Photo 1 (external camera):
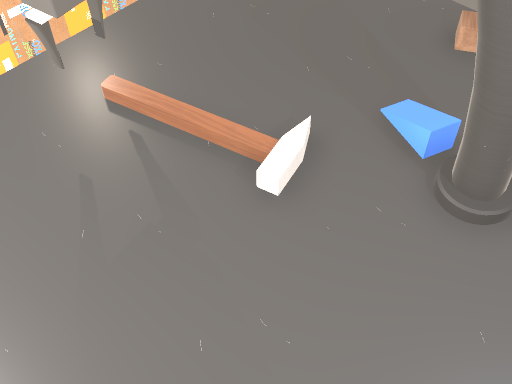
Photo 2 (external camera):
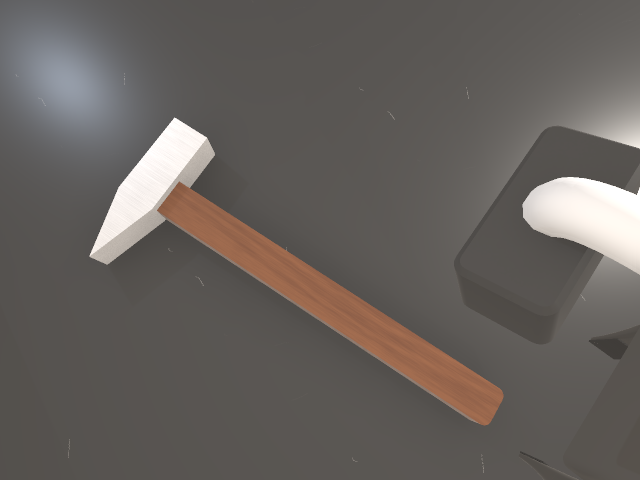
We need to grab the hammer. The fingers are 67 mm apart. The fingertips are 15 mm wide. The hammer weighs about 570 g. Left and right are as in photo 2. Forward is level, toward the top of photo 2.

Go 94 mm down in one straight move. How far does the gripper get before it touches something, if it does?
About 73 mm
